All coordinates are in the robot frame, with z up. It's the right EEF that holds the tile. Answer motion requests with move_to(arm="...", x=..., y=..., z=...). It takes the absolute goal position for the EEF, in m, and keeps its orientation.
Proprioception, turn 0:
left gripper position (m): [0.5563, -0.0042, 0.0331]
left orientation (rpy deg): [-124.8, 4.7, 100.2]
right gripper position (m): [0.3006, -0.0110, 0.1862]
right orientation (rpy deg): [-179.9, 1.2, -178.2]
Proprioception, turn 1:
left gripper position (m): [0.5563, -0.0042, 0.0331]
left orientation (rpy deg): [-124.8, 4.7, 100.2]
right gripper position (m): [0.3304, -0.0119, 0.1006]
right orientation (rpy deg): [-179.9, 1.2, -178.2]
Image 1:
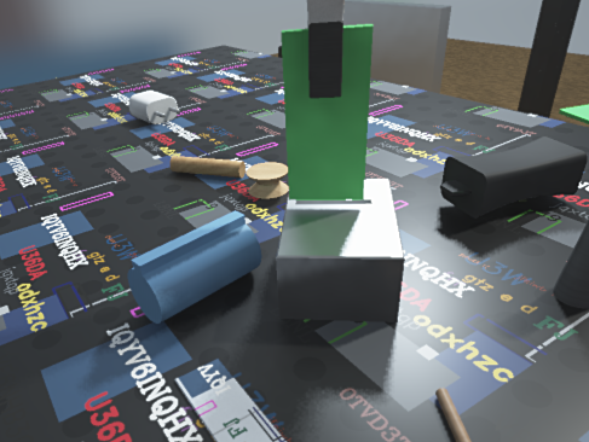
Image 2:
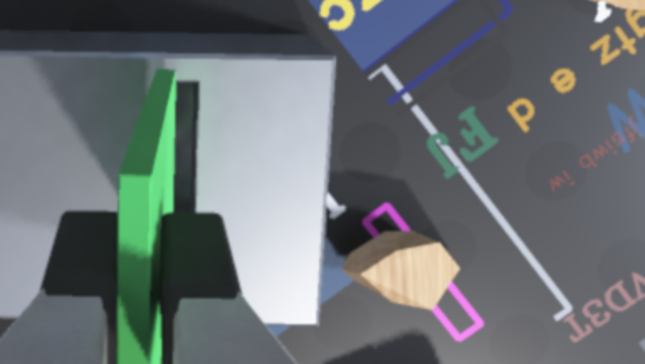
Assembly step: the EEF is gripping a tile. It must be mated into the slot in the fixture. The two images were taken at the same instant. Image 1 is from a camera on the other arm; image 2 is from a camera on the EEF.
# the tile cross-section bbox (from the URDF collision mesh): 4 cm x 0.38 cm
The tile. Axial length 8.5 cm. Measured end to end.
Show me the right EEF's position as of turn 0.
[0.3006, -0.0110, 0.1862]
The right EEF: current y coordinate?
-0.0119
